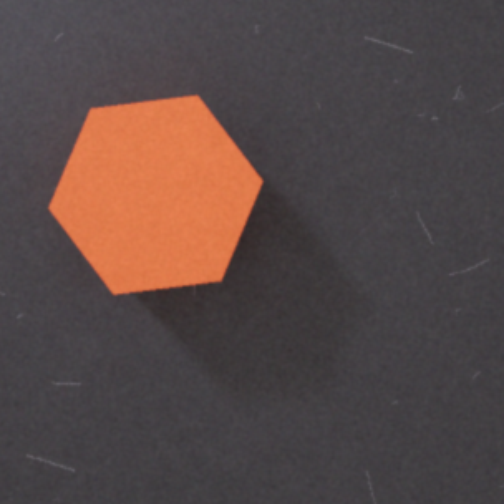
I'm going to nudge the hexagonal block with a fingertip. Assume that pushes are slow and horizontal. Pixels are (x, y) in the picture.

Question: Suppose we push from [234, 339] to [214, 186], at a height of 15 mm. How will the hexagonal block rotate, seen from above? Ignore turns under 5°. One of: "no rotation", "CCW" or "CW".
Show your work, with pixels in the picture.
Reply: In the picture, it goes mostly up.
The center of mass is at [158, 195].
The push's line passes right of the center of mass.
Pushing up, right of the center of mass, turns it counterclockwise.
Answer: CCW
